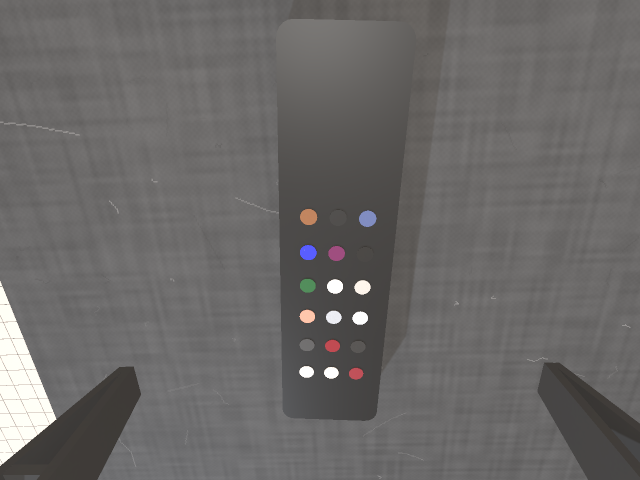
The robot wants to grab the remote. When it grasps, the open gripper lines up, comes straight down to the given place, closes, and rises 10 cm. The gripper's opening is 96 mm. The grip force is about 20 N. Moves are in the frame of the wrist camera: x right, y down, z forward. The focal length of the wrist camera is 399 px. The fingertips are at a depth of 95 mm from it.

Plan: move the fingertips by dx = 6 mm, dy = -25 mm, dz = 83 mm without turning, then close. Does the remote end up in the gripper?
Yes.

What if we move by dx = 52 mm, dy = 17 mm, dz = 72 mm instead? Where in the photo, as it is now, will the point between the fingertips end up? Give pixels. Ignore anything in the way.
[453, 360]

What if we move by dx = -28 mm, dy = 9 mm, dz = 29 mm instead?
[242, 375]

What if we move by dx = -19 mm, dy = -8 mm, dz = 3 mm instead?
[258, 341]

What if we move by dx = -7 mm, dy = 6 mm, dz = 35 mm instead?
[311, 359]

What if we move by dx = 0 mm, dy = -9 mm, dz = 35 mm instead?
[331, 313]

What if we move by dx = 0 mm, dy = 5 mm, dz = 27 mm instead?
[332, 365]

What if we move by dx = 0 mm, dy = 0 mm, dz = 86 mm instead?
[328, 312]

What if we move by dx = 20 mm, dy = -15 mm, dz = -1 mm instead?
[419, 316]
